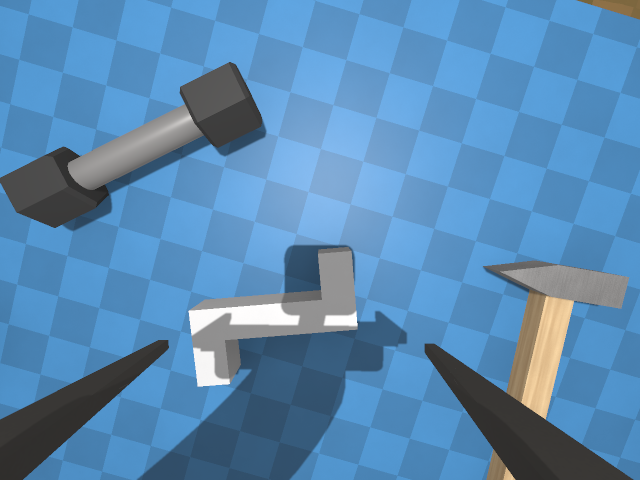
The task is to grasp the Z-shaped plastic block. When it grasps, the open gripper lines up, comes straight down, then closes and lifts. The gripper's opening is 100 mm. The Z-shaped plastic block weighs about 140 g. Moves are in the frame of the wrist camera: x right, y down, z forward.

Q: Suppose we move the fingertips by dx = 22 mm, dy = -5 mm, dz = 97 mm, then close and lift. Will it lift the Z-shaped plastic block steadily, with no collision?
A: No

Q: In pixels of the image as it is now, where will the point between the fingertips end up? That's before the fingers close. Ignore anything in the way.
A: (337, 290)

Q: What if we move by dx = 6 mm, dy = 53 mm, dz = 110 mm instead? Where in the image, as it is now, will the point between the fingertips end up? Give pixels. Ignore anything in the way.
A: (315, 363)

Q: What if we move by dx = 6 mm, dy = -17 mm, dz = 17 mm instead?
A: (312, 294)

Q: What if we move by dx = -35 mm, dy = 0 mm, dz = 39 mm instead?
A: (235, 318)

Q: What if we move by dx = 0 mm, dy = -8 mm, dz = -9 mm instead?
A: (293, 332)

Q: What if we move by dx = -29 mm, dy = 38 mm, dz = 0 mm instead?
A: (222, 441)

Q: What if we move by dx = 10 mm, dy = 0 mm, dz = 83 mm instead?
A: (321, 301)

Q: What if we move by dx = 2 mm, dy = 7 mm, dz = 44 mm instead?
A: (305, 329)

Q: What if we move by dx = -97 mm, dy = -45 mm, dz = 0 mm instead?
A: (49, 230)
